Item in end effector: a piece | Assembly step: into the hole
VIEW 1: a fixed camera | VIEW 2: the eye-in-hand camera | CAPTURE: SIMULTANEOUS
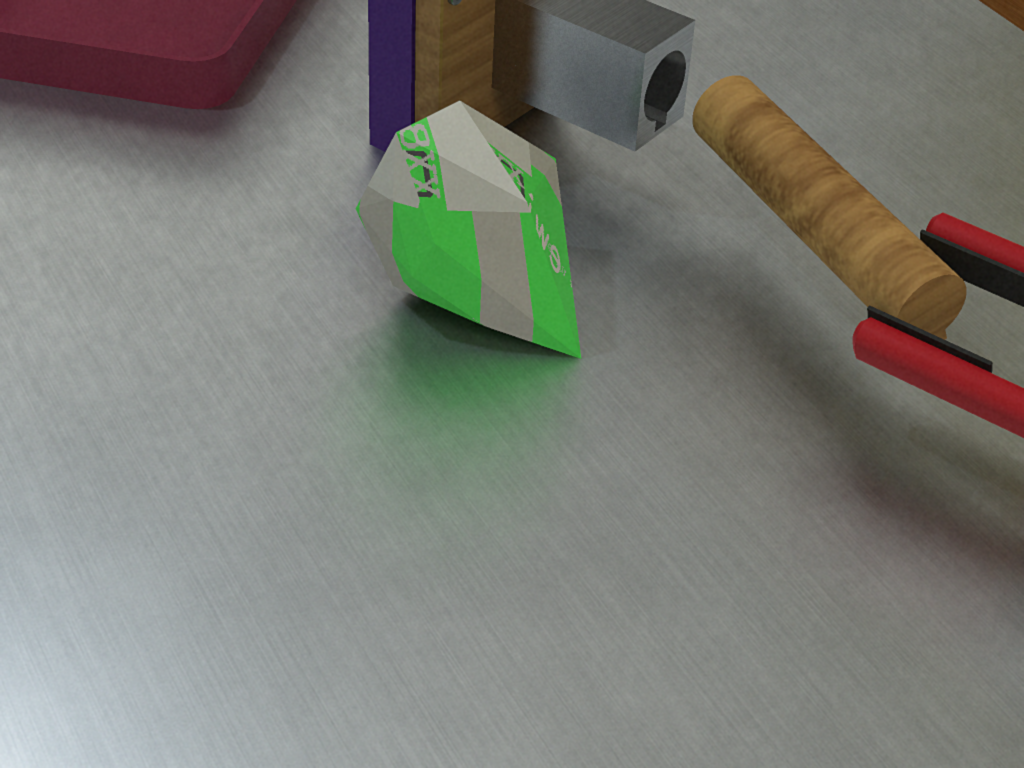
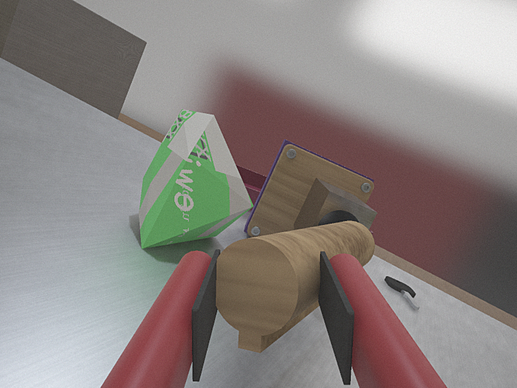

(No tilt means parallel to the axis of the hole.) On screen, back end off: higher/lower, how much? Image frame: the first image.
Lower, 15°
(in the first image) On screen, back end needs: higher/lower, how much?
Higher, 15°
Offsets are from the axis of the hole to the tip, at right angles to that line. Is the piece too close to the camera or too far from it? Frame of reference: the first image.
Too far
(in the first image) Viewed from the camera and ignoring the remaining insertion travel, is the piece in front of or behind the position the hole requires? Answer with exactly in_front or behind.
behind
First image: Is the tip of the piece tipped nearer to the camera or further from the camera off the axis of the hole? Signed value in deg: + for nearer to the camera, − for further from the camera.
-22
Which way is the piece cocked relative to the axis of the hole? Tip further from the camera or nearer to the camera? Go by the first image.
further
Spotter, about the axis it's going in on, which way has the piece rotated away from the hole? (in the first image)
Counterclockwise
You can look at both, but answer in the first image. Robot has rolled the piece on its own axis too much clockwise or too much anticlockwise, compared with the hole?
anticlockwise
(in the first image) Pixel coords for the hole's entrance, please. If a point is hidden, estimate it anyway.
[665, 86]
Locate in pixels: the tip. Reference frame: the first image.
[724, 108]
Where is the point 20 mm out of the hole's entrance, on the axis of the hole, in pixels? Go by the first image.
[718, 108]
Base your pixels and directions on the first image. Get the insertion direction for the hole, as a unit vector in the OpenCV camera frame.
[-0.79, -0.42, 0.44]
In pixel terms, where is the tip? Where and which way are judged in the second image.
[350, 244]
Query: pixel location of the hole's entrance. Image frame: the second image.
[338, 231]
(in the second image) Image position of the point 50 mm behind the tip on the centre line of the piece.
[320, 257]
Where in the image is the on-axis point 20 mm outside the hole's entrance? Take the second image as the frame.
[346, 242]
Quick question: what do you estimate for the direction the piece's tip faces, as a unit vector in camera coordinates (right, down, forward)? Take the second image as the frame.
[0.42, 0.02, 0.91]
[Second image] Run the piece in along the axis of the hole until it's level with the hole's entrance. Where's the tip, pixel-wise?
[341, 233]
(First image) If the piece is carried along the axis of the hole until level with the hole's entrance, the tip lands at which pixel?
[668, 84]
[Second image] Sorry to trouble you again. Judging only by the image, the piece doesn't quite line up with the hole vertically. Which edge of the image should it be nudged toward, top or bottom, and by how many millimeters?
Top, 1.0 mm
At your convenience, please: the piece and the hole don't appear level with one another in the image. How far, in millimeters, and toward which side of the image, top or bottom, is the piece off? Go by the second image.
Toward the bottom, 1.0 mm
